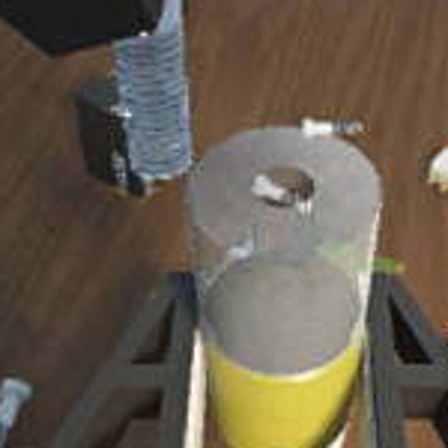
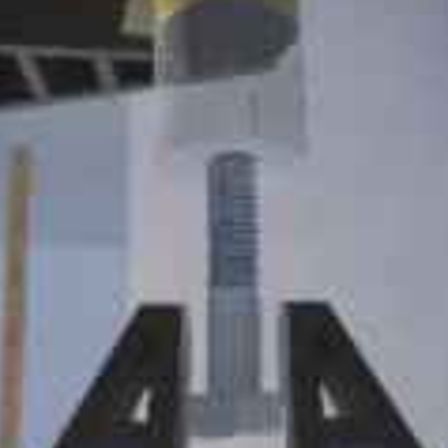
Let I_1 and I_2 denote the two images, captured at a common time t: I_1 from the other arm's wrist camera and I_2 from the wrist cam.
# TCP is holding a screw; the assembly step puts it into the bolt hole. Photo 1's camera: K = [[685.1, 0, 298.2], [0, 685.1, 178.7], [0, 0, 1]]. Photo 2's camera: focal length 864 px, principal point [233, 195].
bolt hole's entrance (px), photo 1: [283, 186]
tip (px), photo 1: [161, 160]
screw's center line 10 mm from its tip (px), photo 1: [151, 73]
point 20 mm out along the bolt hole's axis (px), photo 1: [284, 4]
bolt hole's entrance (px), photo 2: [231, 169]
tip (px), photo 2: [231, 158]
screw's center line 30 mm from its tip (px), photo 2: [235, 429]
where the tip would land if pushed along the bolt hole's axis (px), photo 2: [231, 132]
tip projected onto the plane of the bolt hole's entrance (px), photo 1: [165, 185]
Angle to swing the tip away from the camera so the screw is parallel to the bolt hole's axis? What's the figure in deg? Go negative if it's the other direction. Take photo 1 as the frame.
0
